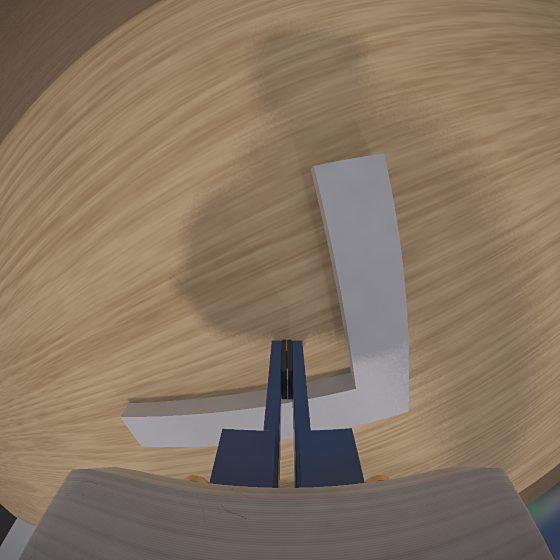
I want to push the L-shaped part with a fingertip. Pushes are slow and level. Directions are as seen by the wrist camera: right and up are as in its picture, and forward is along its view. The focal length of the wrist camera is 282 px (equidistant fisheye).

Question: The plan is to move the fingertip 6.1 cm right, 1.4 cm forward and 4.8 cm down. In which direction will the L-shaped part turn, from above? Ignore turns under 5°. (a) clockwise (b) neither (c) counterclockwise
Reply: a
